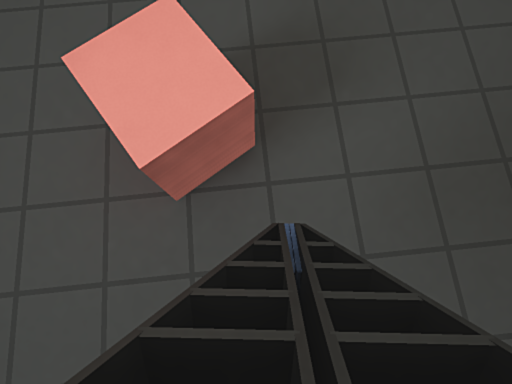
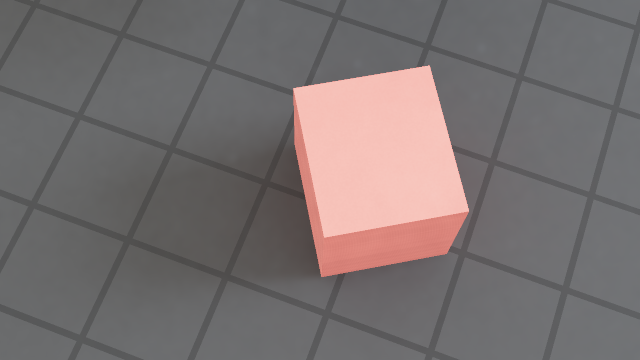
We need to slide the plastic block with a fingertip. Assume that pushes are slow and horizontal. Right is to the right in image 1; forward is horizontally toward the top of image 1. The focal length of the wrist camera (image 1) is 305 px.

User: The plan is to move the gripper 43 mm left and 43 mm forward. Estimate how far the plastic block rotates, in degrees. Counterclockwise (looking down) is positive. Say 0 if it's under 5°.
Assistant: -12

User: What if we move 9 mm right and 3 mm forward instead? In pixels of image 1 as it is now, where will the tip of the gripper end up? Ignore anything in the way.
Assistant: (315, 231)

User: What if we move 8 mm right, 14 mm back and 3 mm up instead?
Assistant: (316, 284)

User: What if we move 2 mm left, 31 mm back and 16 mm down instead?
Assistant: (280, 333)

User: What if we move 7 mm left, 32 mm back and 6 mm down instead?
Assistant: (268, 341)

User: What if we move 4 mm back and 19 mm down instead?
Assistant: (283, 257)

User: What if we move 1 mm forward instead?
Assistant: (287, 237)

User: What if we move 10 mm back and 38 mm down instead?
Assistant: (279, 272)

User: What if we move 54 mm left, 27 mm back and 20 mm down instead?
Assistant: (140, 320)
